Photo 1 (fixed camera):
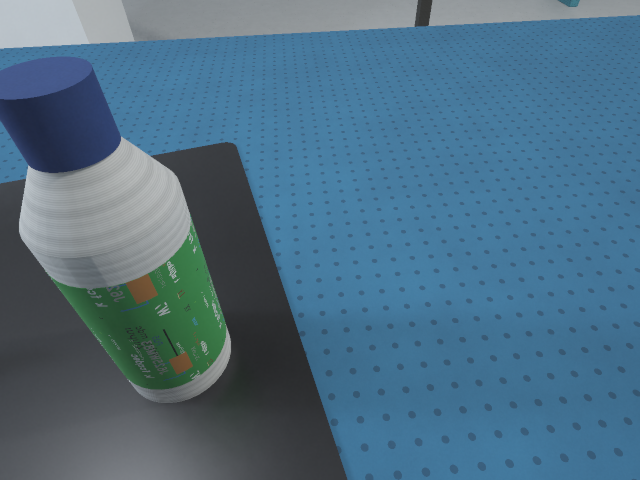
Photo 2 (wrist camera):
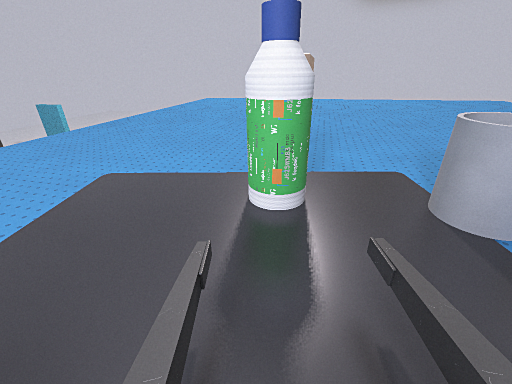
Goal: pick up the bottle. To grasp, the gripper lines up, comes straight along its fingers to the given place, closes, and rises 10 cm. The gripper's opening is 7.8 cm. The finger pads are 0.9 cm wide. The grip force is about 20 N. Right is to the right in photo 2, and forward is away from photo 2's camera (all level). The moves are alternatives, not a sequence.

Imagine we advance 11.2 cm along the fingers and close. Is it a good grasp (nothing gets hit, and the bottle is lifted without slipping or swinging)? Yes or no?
Yes

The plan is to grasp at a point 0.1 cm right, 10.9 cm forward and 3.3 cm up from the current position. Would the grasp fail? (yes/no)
no

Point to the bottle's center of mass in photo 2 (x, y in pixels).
[278, 130]
